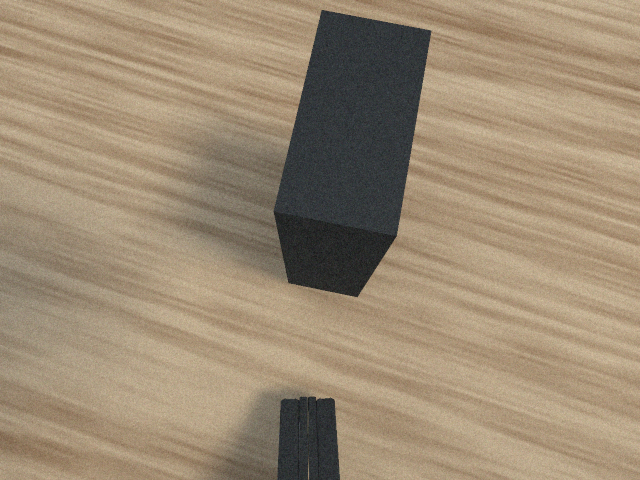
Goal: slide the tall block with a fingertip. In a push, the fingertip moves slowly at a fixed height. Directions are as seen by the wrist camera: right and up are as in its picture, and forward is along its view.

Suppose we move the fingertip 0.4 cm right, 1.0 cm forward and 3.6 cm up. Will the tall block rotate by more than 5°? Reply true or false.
false
